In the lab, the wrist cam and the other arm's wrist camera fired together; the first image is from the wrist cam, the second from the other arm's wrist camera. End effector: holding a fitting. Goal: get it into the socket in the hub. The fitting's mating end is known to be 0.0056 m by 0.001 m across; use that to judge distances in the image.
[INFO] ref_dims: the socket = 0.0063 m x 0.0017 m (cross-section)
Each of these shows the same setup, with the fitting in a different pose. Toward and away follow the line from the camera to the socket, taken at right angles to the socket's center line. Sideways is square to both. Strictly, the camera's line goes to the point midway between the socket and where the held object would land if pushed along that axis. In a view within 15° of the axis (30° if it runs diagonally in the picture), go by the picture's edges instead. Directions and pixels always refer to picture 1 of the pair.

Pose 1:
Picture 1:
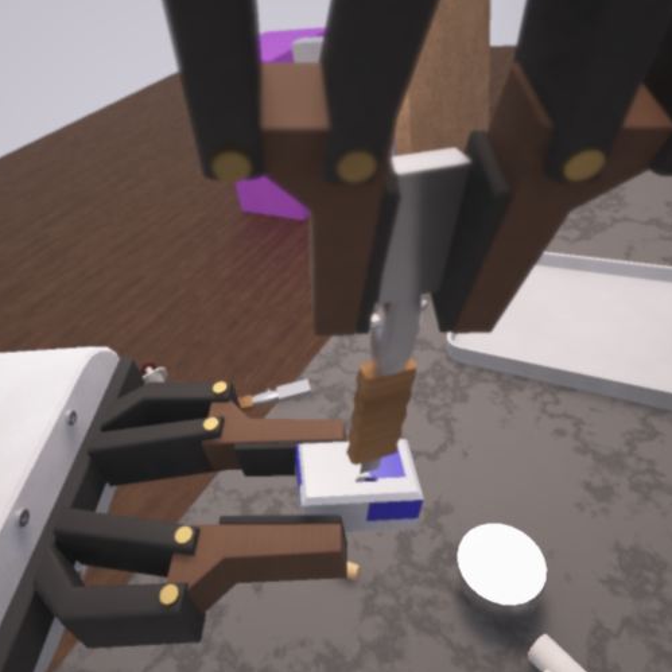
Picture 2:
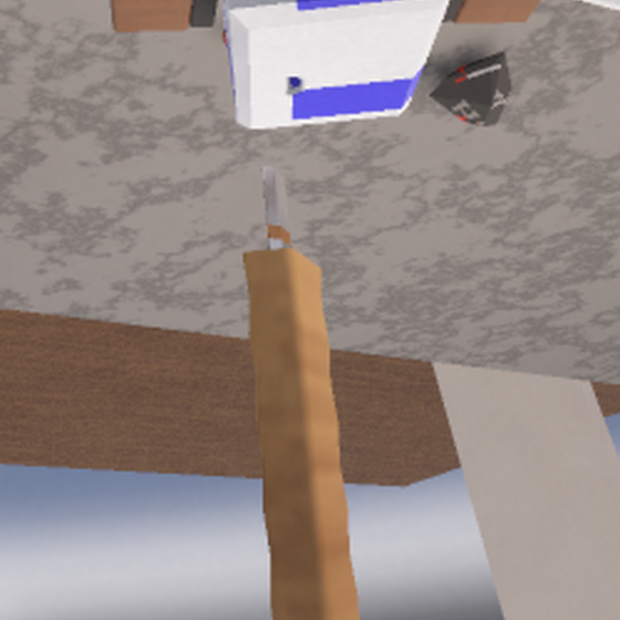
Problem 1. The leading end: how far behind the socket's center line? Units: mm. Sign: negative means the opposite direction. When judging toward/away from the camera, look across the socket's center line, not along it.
-4
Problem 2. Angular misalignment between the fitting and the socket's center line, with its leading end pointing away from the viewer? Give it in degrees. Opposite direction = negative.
+2
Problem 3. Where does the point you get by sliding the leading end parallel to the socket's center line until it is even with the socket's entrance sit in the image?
(364, 490)

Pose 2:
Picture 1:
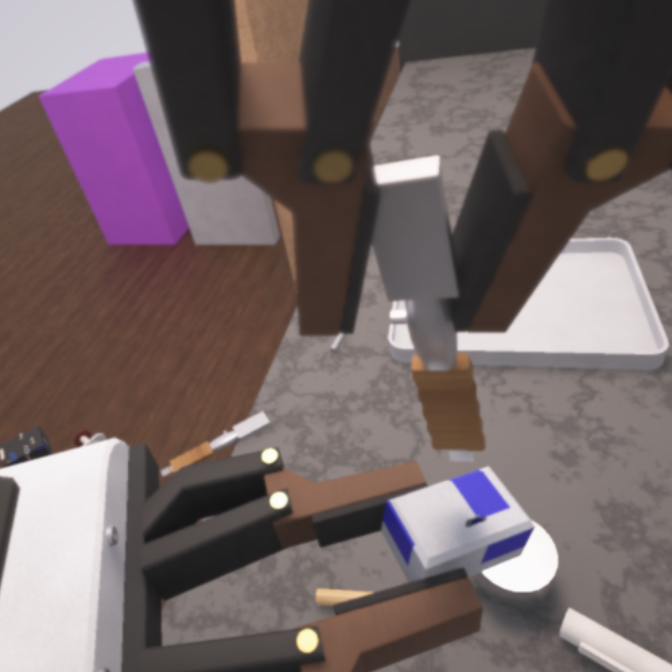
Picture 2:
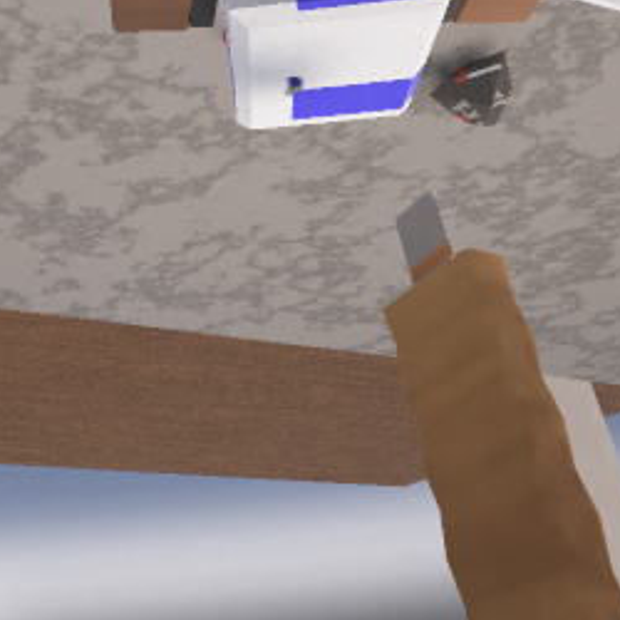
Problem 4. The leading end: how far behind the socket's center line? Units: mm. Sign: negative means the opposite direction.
+6
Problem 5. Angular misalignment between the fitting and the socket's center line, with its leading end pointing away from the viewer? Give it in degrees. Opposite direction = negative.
+14
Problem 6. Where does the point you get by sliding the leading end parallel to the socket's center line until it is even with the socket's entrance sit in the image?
(452, 490)

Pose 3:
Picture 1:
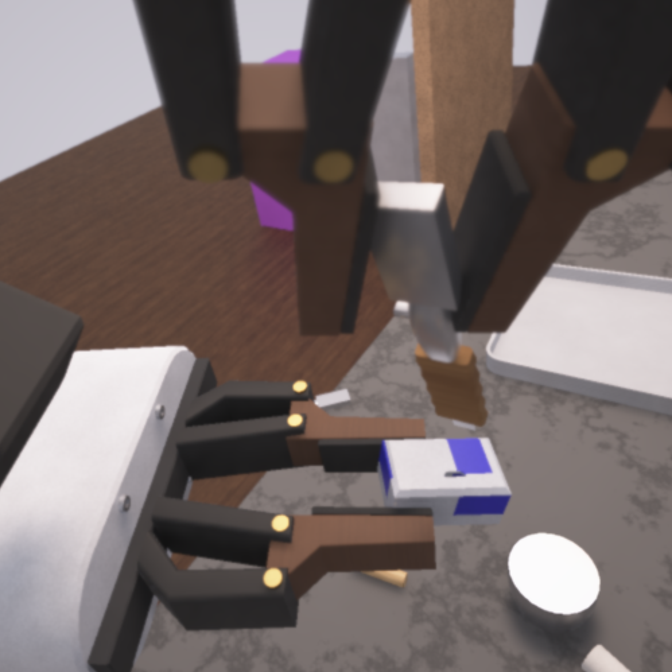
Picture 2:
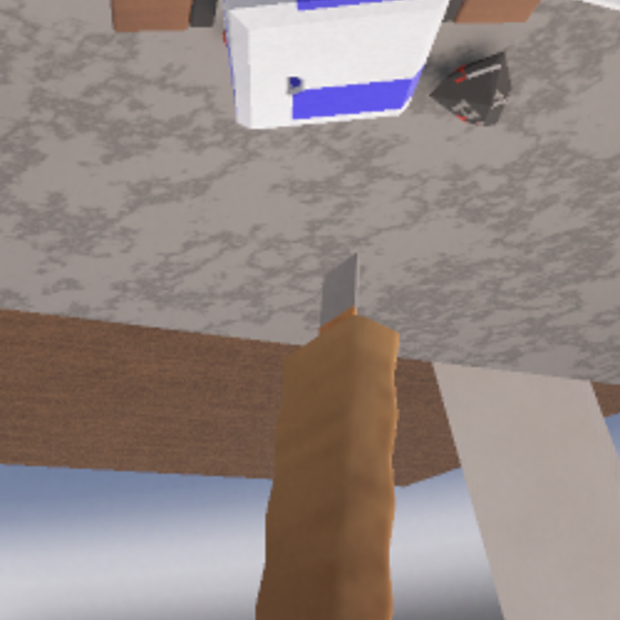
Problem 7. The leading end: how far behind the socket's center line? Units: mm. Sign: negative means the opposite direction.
+2
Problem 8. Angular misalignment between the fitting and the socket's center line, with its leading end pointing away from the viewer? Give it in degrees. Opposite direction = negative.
+23
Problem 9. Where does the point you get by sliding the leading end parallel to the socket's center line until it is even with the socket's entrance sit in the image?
(452, 468)

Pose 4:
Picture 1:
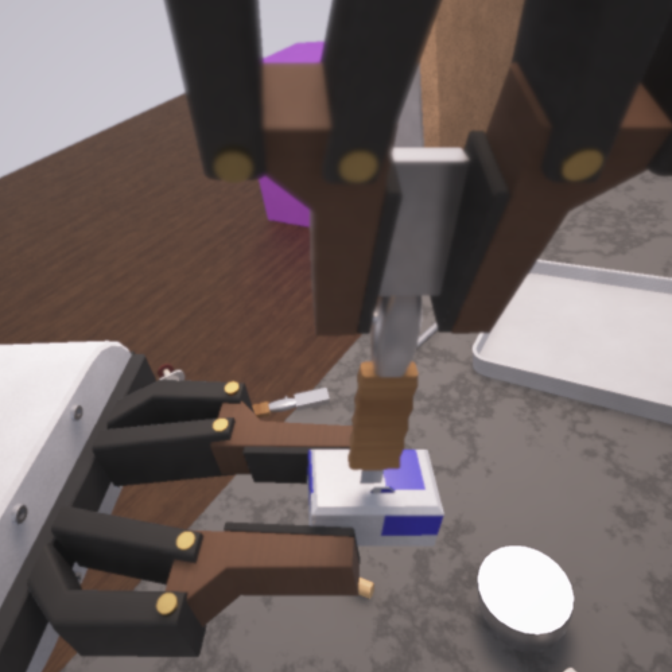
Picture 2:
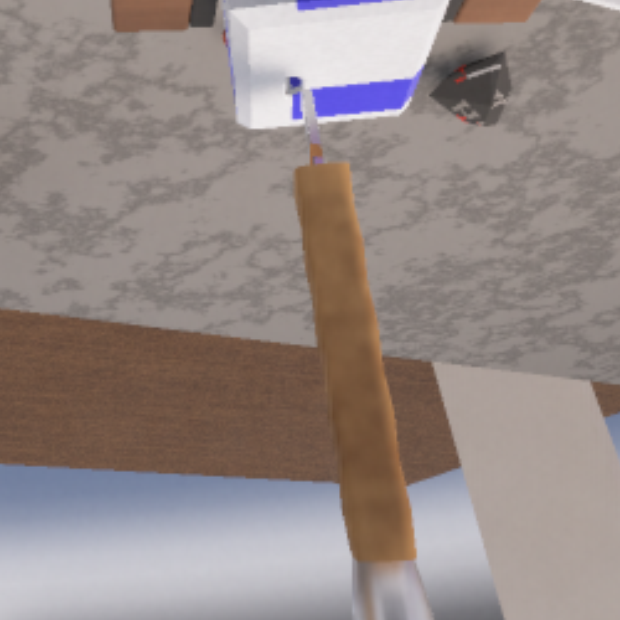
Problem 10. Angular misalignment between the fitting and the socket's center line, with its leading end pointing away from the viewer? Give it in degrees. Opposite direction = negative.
0
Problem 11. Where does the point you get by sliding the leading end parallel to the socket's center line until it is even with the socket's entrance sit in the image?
(369, 487)

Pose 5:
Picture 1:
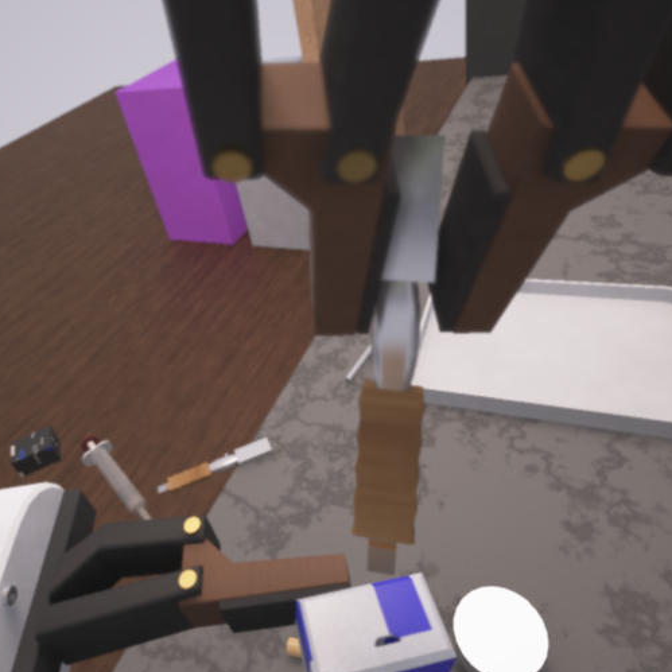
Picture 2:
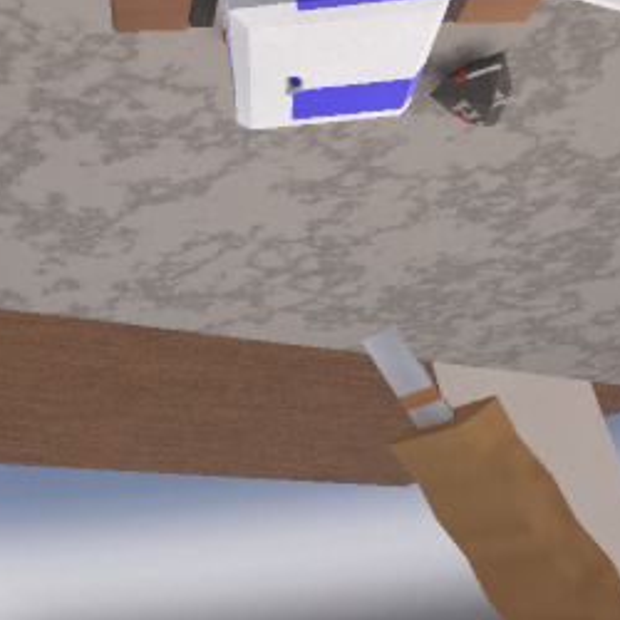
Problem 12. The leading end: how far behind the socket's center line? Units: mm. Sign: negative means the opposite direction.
+1
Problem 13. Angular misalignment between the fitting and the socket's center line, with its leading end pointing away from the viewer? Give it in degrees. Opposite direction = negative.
-26
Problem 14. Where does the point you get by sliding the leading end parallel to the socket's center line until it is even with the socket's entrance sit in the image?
(369, 625)

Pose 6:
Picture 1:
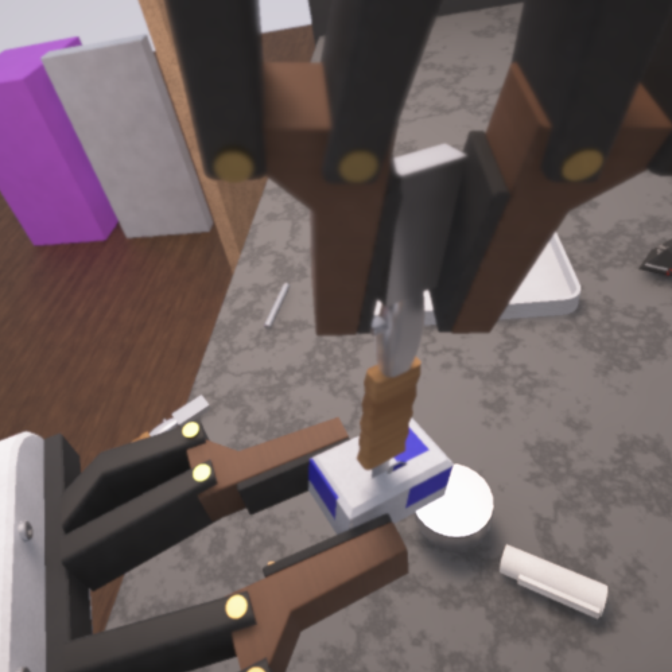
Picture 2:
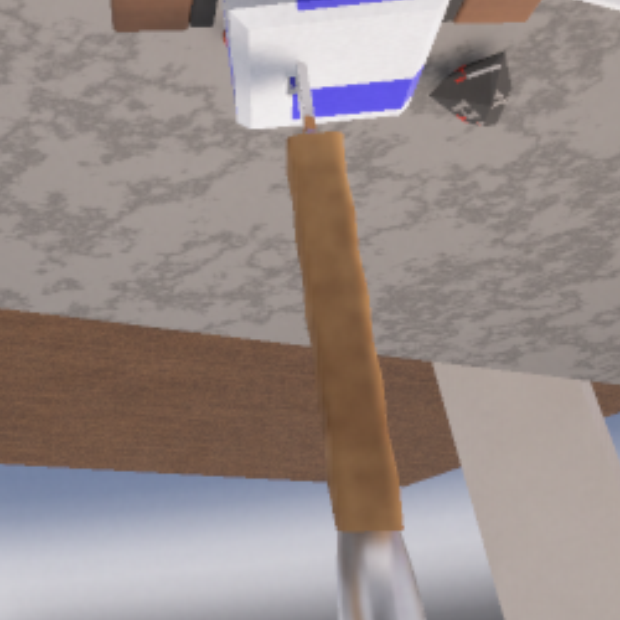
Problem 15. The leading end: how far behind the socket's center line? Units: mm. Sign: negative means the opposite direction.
-3
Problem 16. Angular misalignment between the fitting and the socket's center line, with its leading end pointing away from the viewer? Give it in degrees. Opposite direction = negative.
+2
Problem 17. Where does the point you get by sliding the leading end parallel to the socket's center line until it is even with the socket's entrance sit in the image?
(378, 473)
